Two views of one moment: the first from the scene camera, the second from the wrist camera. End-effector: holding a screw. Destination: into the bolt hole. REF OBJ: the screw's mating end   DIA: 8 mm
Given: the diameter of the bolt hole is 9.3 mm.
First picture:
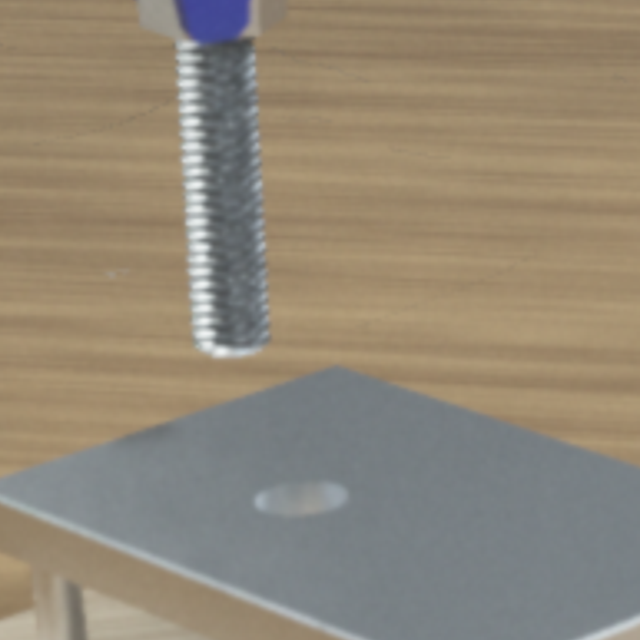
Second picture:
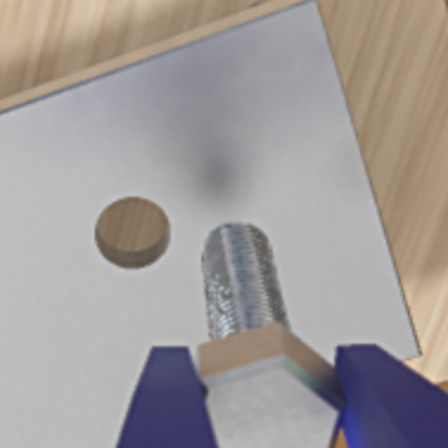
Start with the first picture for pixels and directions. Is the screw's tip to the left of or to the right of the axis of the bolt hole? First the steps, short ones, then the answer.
Leading end at (231, 344), bolt hole at (301, 498)
Gap along the axis ≈ 13.1 mm
Pushed straight in, it lands at (242, 467)
Its miss has a component of 56.2 px to the left
Scale that way ≈ 10.09 px/mm
Offset = 56.2 / 10.09 = 5.6 mm
=> Left
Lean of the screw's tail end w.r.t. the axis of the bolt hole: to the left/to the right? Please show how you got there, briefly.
Leading end at (231, 344)
30 mm back along its center line: (215, 52)
If it were straight, that would be at (205, 50)
The difference has a component of 10.0 px to the right
At about 10.36 px/mm, that's 10.0 / 10.36 = 1.0 mm
Its tail end leans asin(1.0 / 30) = 2° that way, so its leading end points to the left
=> Right
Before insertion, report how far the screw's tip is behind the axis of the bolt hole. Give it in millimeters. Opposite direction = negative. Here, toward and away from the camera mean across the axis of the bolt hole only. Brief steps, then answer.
The first picture: leading end at (231, 344), bolt hole at (301, 498)
The second picture: leading end at (236, 252), bolt hole at (132, 233)
Let g be the gap along the axis, d the offset away from the first picture's camera, and s the offset to the right in the first picture
s ≈ -5.6 mm
In the first picture it looks 15.8 mm out along the axis: 0.94 g + 0.35 d = 15.8
In the second picture it looks 11.4 mm across the axis (right is positive): 0.94 d - 0.35 s = 11.4
Solving: g = 13.1 mm, d = 10.0 mm
=> 10.0
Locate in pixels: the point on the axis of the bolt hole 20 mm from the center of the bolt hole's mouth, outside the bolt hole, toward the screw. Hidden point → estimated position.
(285, 305)
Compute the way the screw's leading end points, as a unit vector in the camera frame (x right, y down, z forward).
[0.02, 0.91, 0.41]
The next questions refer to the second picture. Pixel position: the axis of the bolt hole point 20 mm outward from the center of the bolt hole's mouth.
(136, 296)
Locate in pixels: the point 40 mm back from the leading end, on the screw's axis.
(264, 431)
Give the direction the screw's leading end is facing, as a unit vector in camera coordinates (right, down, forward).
[0.07, -0.43, 0.90]
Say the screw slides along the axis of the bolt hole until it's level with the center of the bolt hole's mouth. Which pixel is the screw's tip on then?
(226, 214)
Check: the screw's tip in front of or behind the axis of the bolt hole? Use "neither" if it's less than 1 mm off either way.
neither
